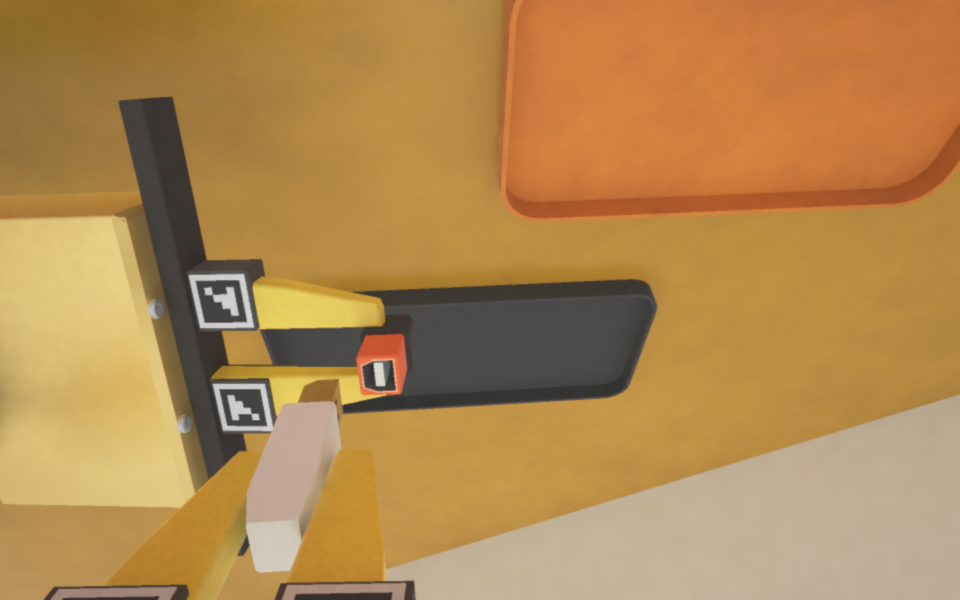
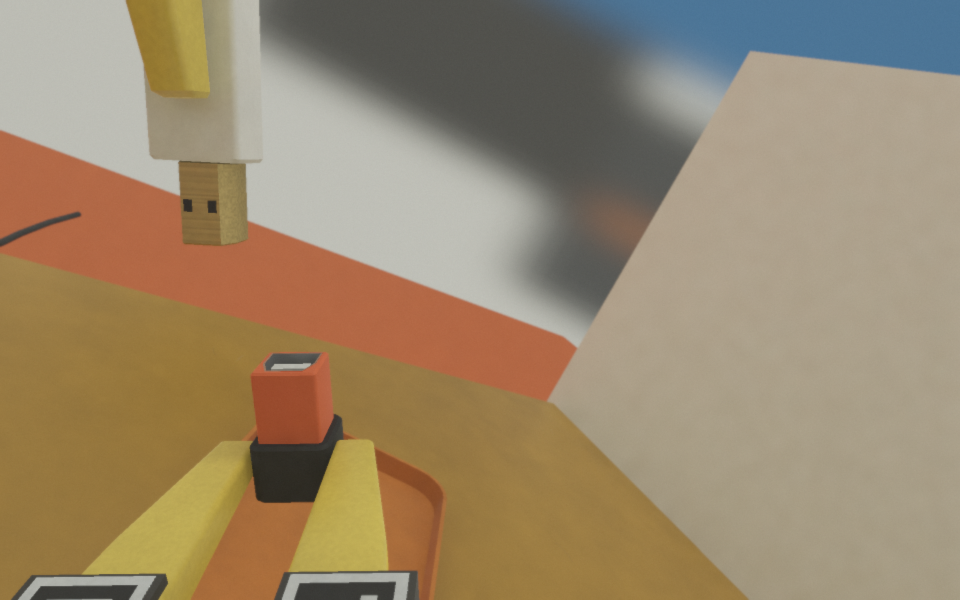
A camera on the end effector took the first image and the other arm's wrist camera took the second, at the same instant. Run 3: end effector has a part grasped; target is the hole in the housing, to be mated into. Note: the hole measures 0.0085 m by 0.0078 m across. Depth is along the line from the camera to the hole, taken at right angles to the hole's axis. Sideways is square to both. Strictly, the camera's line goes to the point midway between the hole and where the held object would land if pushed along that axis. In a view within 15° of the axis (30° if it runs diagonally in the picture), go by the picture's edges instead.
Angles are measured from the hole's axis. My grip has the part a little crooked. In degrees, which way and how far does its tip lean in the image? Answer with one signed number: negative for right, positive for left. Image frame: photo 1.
4°

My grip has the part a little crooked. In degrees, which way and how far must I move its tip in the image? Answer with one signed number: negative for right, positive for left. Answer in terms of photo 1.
-4°

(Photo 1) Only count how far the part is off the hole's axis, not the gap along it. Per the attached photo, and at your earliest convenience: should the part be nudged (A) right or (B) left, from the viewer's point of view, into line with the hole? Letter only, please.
A

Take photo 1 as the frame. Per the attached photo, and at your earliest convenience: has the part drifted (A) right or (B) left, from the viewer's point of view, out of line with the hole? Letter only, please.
B

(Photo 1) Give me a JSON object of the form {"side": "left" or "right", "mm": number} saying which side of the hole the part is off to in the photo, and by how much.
{"side": "left", "mm": 10.0}

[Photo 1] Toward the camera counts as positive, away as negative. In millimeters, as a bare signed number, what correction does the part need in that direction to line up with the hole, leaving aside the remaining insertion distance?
-3.6

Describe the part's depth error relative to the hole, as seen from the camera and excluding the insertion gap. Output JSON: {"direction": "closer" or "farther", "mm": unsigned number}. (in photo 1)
{"direction": "closer", "mm": 3.6}

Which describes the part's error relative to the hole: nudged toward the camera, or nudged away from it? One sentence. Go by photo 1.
It's nudged toward the camera.

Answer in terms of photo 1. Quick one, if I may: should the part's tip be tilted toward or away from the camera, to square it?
Away

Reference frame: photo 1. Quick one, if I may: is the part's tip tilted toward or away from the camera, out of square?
Toward
